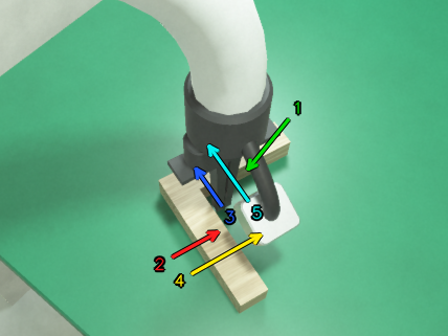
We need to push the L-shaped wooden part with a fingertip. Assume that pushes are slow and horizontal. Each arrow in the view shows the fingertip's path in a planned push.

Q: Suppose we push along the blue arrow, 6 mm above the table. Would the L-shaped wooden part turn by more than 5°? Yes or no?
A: No
